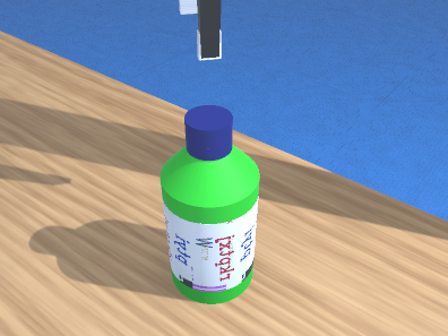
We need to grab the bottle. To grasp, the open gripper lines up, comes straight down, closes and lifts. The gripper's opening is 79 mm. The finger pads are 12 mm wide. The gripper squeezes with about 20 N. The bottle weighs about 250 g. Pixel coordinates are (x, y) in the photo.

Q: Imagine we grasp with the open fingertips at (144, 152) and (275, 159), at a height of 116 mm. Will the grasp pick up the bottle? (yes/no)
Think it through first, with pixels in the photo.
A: Way in: clear.
The fingers overlap it by 22 mm from their tips.
Width at the pads: 27 mm
Once gripped, the pads press on it about 5° from head-on.
Weight: about 250 g
Center of mass: (211, 218), 7 mm horizontally from the middle of where it's gripped
The pads can hold that.
Answer: yes
